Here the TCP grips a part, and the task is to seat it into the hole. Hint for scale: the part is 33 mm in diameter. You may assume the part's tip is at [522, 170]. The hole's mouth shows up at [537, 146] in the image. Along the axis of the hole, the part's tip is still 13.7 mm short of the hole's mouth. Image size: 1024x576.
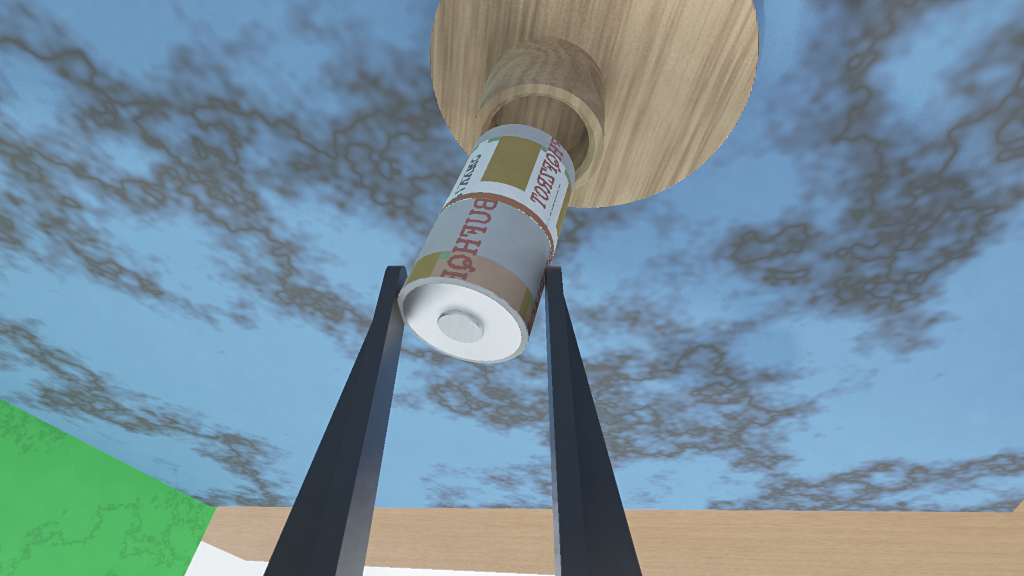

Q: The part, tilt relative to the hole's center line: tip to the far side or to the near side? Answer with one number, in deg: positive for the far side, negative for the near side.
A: -2

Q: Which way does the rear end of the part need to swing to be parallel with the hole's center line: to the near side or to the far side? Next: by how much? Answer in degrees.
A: near side, 2 degrees

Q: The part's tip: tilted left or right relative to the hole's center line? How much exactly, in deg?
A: right, 7 degrees

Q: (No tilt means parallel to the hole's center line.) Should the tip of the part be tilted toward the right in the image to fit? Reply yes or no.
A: no

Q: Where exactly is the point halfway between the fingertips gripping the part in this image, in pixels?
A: [476, 273]

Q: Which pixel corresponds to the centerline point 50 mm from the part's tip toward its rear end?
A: [474, 291]

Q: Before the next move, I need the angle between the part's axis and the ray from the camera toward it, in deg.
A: 40 degrees

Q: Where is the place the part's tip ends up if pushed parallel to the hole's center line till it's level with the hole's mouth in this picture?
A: [527, 144]
